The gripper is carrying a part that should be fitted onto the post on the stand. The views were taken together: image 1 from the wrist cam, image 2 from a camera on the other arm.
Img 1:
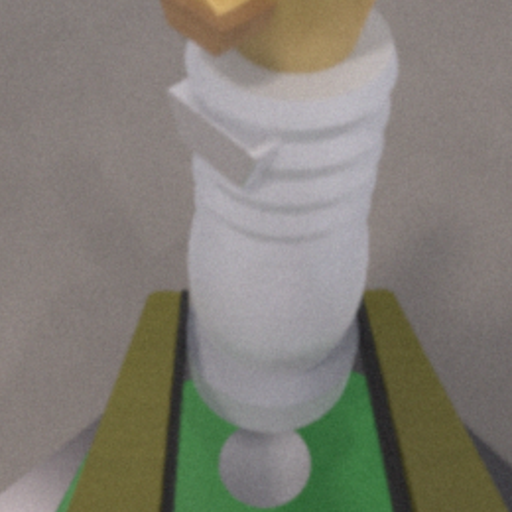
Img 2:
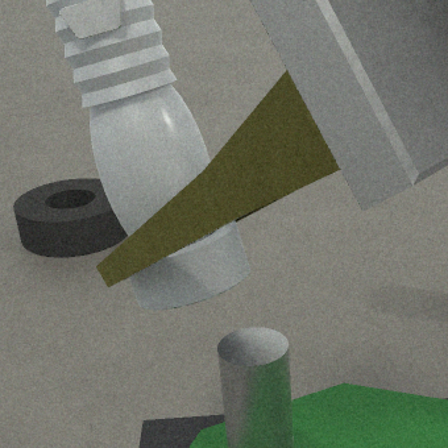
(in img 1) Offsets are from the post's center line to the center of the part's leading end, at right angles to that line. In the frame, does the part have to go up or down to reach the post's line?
It has to go down in the frame.

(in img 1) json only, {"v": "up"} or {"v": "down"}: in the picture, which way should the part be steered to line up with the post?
{"v": "down"}

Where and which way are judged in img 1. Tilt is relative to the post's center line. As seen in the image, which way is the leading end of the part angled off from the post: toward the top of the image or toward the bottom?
bottom

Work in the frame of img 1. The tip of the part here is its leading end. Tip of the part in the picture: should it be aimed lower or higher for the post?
higher
